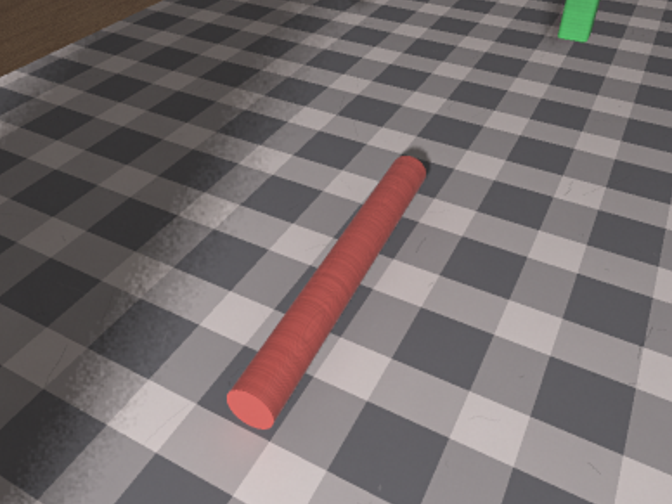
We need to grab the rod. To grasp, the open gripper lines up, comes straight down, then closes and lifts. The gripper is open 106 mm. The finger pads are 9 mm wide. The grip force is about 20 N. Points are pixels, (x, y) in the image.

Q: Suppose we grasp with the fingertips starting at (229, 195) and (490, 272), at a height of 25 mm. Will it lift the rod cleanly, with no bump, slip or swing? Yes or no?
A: No
